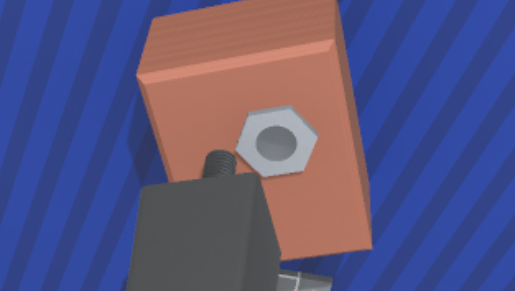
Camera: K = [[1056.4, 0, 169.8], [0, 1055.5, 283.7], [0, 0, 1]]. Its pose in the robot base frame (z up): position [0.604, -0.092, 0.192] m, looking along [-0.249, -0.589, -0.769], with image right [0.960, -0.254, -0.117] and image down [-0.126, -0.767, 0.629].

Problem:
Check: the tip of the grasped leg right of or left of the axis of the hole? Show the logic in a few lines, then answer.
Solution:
Leading end at (220,160), hole at (276,143)
Gap along the axis ≈ 2.6 mm
Pushed straight in, it lands at (222,153)
Its miss has a component of 52.8 px left
Scale that way ≈ 5.48 px/mm
Offset = 52.8 / 5.48 = 9.6 mm
Answer: Left
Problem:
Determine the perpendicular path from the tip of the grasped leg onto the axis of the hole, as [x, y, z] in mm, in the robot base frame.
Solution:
[10.1, 0.1, 0.0]
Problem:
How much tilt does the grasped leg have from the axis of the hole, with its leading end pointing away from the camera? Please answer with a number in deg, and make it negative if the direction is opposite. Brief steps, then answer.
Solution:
Leading end at (220,160)
20 mm back along its center line: (210,238)
If it were straight, that would be at (211,225)
The difference has a component of 13.8 px farther from the camera
At about 4.77 px/mm, that's 13.8 / 4.77 = 2.9 mm
Its rear end leans asin(2.9 / 20) = 8° that way, so its leading end points closer to the camera
Answer: -8
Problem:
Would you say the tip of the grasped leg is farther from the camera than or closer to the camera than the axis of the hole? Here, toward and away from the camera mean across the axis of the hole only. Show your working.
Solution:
Leading end at (220,160), hole at (276,143)
Gap along the axis ≈ 2.6 mm
Pushed straight in, it lands at (222,153)
Its miss has a component of 14.8 px farther from the camera
Scale that way ≈ 4.69 px/mm
Offset = 14.8 / 4.69 = 3.2 mm
Answer: Farther
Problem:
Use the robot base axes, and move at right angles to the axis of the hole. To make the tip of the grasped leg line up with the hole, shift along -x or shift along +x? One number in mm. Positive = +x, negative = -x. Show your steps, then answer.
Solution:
Move right ≈ 9.6 mm, along [0.95, -0.30, 0.00]
Move farther from the camera ≈ -3.2 mm, along [-0.30, -0.95, 0.00]
x: 9.6 × 0.95 + -3.2 × -0.3 = 10.1 mm
Answer: +10.1
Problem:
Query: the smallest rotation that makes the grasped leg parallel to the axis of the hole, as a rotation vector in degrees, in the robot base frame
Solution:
[-8, 3, 0]
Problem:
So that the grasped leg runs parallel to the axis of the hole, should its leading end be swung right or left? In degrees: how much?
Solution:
0 degrees
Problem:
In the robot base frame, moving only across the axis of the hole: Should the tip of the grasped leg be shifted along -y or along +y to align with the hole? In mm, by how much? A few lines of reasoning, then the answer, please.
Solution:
Move right ≈ 9.6 mm, along [0.95, -0.30, 0.00]
Move farther from the camera ≈ -3.2 mm, along [-0.30, -0.95, 0.00]
y: 9.6 × -0.3 + -3.2 × -0.95 = 0.2 mm
Answer: 0.2 mm +y
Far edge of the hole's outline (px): (274,161)
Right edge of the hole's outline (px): (296,146)
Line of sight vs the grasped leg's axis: 41 degrees
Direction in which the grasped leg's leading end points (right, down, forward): [0.12, -0.73, 0.67]
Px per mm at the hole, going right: 5.5
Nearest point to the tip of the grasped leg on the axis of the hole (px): (275,151)
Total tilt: 8 degrees
